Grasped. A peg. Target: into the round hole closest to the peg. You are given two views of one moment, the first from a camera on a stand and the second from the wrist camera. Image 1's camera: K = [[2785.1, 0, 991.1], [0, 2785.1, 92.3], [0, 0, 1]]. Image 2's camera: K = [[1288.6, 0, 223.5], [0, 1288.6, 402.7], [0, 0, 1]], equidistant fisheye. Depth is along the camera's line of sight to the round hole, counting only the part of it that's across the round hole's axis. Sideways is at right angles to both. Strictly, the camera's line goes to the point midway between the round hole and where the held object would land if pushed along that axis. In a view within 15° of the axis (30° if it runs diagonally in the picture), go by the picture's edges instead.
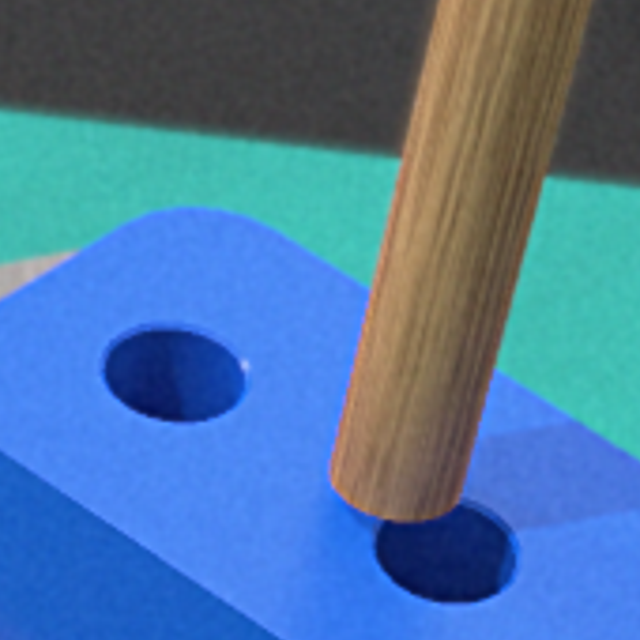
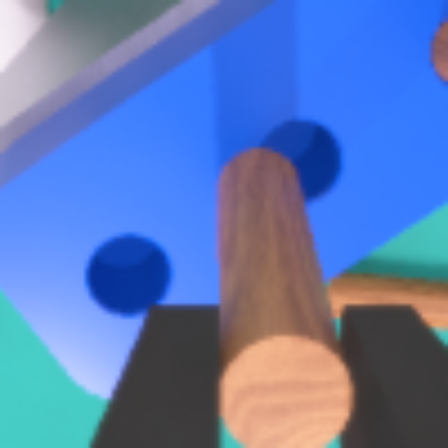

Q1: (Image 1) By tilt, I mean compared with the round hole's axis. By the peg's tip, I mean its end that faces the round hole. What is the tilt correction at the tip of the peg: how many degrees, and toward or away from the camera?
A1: 7° away from the camera

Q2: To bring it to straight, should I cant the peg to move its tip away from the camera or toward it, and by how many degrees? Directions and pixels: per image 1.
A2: Tip away from the camera, 7°

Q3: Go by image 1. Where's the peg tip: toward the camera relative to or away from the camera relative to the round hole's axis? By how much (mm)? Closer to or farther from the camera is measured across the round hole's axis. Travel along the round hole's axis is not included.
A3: Away, 3 mm

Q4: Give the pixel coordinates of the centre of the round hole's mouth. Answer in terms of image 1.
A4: (447, 548)

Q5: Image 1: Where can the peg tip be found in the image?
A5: (395, 479)

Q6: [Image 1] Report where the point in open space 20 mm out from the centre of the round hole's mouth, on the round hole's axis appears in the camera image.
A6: (508, 340)

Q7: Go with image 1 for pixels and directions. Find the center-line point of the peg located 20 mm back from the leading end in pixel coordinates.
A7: (453, 247)

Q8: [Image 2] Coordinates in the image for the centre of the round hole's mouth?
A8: (300, 162)

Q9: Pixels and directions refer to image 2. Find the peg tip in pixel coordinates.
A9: (258, 187)

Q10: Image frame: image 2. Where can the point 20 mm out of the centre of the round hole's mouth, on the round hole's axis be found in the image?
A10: (334, 212)

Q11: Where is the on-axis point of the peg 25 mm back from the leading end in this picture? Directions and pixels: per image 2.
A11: (266, 248)

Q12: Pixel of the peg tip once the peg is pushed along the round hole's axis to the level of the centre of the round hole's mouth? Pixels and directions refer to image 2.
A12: (256, 182)

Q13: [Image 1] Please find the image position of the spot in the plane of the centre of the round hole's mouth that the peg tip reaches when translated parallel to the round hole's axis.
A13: (390, 499)
